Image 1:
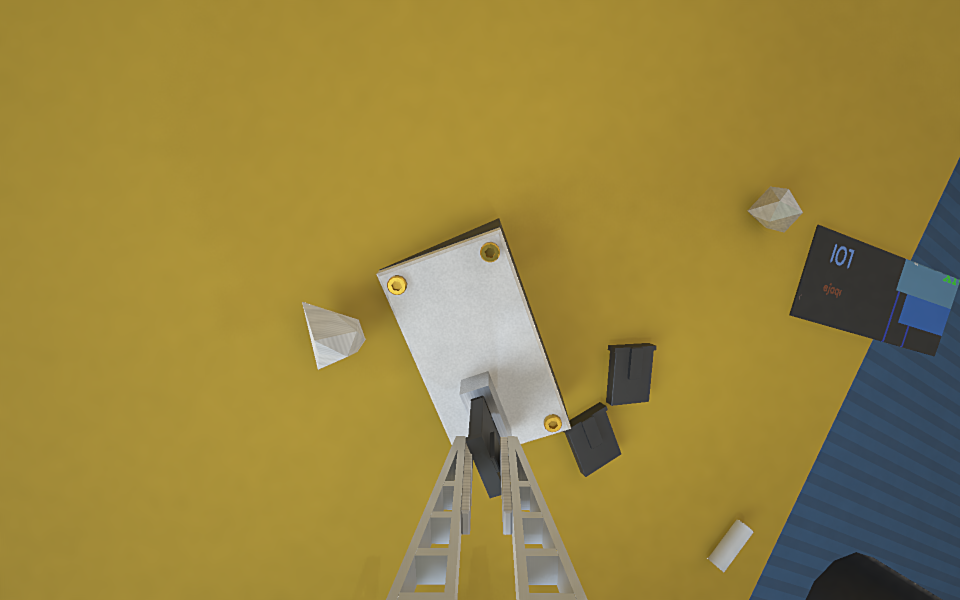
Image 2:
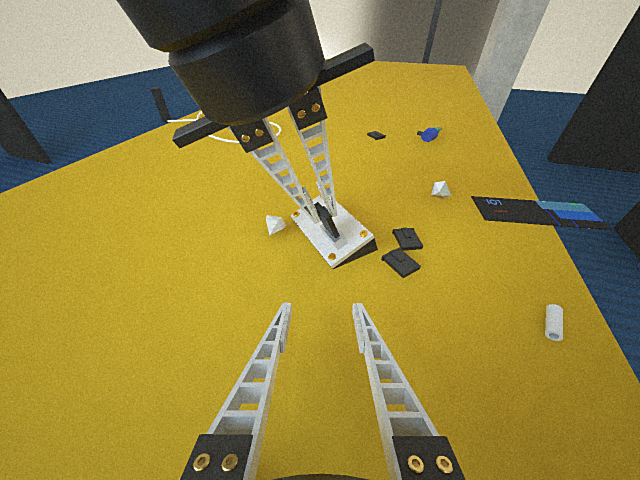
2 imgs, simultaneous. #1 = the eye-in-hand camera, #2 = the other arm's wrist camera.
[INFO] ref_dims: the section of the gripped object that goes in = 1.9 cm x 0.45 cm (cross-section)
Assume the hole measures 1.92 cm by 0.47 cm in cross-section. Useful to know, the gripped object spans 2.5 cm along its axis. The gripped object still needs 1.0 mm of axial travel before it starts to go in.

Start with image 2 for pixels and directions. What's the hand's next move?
It's lined up and straight, so push it straight in.
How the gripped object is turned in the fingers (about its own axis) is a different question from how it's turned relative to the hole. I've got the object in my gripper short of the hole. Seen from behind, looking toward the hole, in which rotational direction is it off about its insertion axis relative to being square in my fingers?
Counter-clockwise
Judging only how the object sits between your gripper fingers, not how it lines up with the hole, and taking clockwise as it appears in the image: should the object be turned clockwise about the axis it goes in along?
Yes
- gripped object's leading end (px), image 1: (486,422)
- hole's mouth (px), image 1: (486,421)
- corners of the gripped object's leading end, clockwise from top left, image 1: (470,400), (483,396), (502,444), (489,447)
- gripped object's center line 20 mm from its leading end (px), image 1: (485,458)
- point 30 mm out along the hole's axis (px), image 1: (486,477)
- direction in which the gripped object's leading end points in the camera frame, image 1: [0.02, -0.30, 0.95]
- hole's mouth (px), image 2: (331,230)
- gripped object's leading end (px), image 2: (331,229)
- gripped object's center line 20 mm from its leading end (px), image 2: (323,214)
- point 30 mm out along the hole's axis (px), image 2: (320,206)
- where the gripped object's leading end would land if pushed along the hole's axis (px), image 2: (331,230)
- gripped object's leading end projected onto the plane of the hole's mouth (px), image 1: (486,421)
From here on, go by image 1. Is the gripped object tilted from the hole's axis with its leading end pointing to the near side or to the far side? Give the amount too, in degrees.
far side, 0.5°
